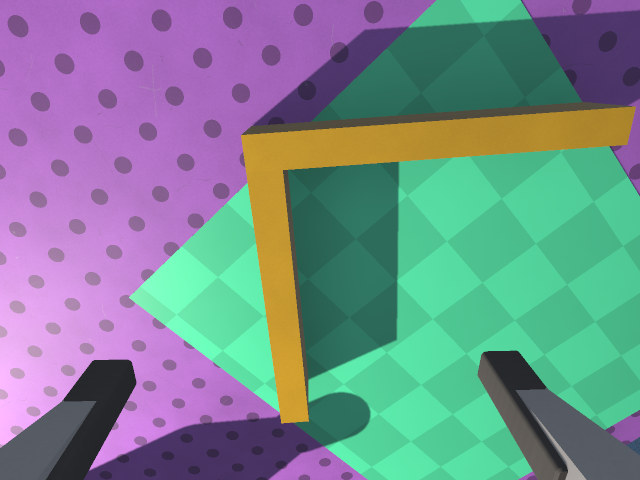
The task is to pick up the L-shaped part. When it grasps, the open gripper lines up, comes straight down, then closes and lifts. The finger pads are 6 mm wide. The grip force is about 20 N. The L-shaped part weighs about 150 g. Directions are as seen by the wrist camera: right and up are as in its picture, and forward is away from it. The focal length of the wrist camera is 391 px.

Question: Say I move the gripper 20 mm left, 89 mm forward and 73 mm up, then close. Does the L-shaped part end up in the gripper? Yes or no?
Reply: No

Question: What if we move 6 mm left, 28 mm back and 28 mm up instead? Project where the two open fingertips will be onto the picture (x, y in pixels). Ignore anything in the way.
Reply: (26, 266) and (507, 259)

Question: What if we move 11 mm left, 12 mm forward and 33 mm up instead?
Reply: (116, 239) and (422, 235)

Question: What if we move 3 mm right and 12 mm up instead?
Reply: (148, 323) and (491, 317)

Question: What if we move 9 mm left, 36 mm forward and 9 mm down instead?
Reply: (158, 361) and (410, 355)
